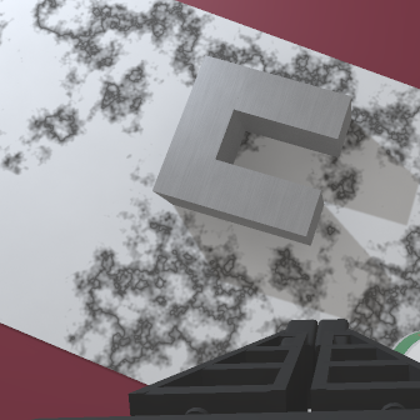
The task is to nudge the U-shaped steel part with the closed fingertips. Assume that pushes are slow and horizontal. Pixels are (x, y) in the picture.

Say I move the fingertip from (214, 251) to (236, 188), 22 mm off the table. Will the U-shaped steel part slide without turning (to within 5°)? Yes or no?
Yes
